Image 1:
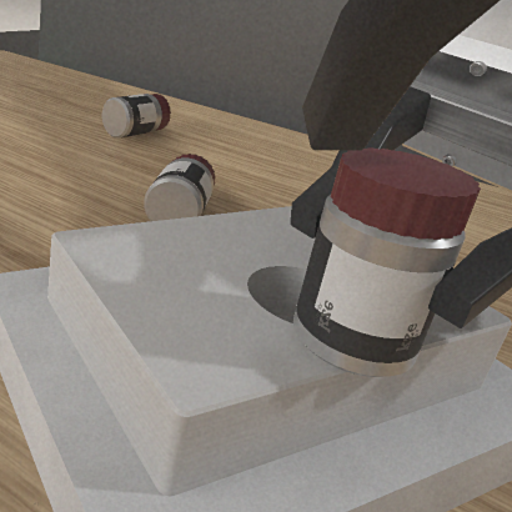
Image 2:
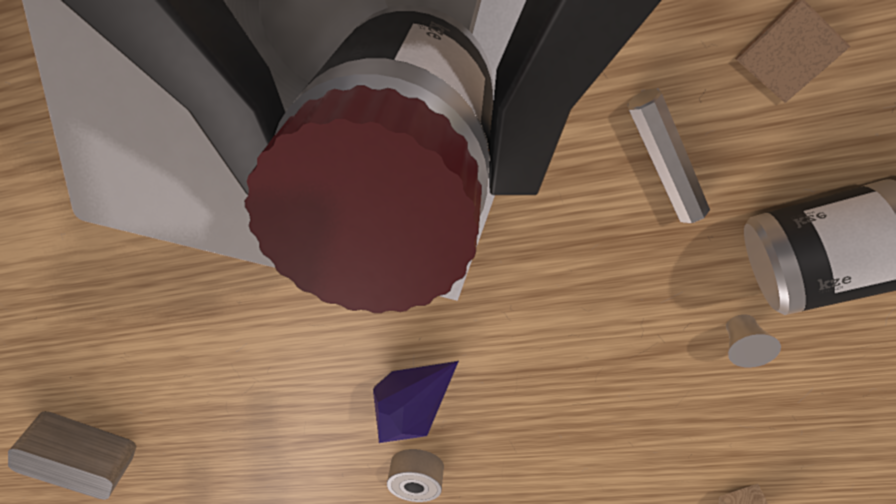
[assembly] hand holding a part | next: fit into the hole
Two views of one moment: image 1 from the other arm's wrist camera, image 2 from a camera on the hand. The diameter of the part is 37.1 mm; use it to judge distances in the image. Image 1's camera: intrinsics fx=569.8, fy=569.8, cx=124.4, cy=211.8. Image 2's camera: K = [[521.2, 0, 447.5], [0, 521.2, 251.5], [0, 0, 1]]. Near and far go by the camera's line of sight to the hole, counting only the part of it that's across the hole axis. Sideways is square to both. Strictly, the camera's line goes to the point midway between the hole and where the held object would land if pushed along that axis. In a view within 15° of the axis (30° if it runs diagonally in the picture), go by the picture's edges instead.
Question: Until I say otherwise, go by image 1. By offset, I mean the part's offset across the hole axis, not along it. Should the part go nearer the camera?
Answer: No
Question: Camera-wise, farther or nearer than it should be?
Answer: Nearer
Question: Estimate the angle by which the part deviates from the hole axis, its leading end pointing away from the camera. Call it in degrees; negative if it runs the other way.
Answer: 1
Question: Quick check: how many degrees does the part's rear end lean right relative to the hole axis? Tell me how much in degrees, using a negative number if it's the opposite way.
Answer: 0
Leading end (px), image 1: (351, 340)
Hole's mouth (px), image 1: (304, 295)
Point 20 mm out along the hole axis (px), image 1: (318, 246)
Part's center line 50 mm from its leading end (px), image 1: (399, 197)
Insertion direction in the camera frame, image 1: [-0.11, 0.90, 0.42]
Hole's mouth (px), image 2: (308, 40)
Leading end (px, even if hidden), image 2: (415, 87)
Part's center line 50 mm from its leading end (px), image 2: (372, 200)
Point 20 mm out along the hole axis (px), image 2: (278, 67)
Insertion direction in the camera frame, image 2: [0.09, -0.60, 0.80]
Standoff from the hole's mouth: 0.0005 m
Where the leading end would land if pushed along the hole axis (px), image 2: (415, 86)
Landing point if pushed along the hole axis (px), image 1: (350, 341)
